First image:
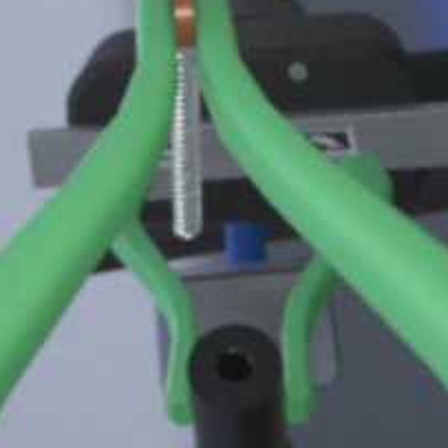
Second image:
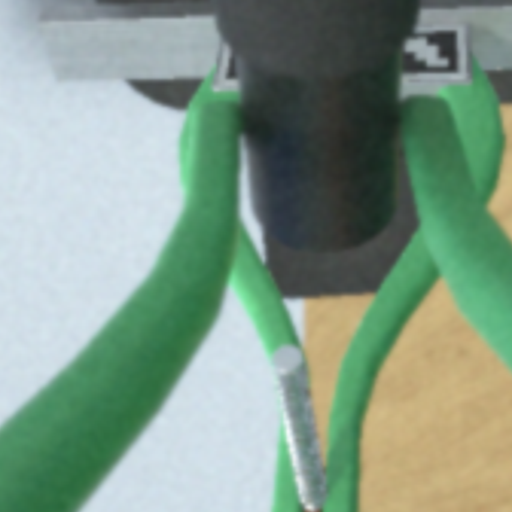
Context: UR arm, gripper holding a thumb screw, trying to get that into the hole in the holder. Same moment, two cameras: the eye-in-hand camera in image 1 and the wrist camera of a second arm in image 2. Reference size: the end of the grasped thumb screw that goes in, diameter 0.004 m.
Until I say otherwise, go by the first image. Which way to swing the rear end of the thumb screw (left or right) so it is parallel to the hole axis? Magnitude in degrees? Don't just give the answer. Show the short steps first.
Tip at (187,228)
30 mm back along its center line: (184,52)
If it were straight, that would be at (168,53)
The difference has a component of 15.6 px right
At about 7.69 px/mm, that's 15.6 / 7.69 = 2.0 mm
Its rear end leans asin(2.0 / 30) = 4° that way, so its tip points left
Answer: left, 4 degrees

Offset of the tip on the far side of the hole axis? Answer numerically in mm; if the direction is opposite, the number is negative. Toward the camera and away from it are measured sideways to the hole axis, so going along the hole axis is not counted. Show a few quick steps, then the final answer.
Tip at (187,228), hole at (234,365)
Gap along the axis ≈ 28.8 mm
Pushed straight in, it lands at (203,365)
Its miss has a component of 2.5 px away from the camera
Scale that way ≈ 5.63 px/mm
Offset = 2.5 / 5.63 = 0.4 mm
Answer: 0.4

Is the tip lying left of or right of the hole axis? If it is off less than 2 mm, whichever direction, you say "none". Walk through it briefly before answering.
Tip at (187,228), hole at (234,365)
Gap along the axis ≈ 28.8 mm
Pushed straight in, it lands at (203,365)
Its miss has a component of 31.6 px left
Scale that way ≈ 6.32 px/mm
Offset = 31.6 / 6.32 = 5.0 mm
Answer: left

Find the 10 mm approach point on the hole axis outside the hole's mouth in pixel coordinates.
(230,319)

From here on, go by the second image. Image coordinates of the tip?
(287,358)

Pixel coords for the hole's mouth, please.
(323,193)

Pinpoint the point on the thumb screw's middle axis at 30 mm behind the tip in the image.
(312,486)

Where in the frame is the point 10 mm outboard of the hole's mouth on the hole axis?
(326,255)

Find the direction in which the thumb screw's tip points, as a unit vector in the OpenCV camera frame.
[-0.09, -0.77, -0.63]

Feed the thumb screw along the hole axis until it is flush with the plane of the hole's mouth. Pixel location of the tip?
(275,195)
